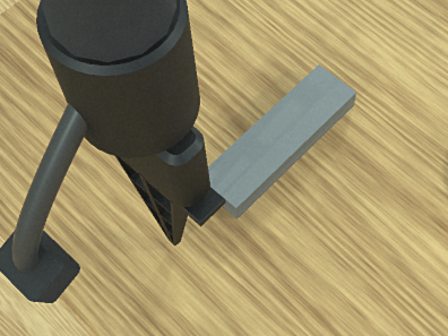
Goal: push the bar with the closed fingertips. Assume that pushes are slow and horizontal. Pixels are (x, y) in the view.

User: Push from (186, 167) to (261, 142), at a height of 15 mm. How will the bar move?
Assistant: It slides, and turns counterclockwise by about 15° (seen from above).
